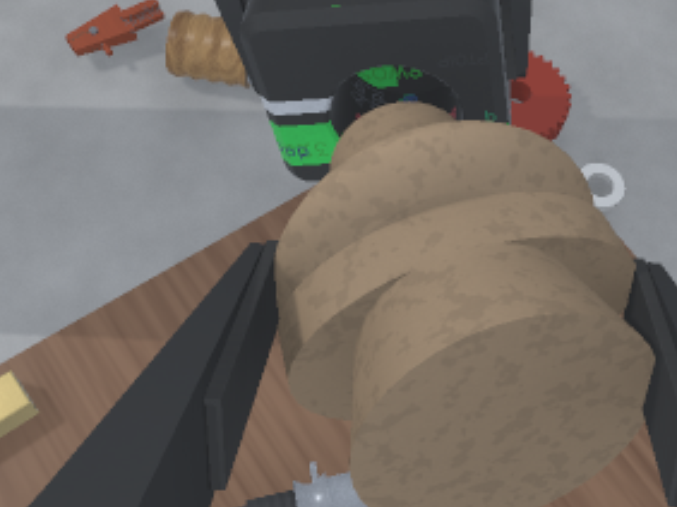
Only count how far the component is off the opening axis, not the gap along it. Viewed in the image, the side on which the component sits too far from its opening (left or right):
Right

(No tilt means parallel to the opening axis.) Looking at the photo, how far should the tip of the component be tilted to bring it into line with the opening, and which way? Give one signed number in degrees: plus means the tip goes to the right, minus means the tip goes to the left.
17°

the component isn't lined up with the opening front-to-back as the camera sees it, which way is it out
forward, toward the camera

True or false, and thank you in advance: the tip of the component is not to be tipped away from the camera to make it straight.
True
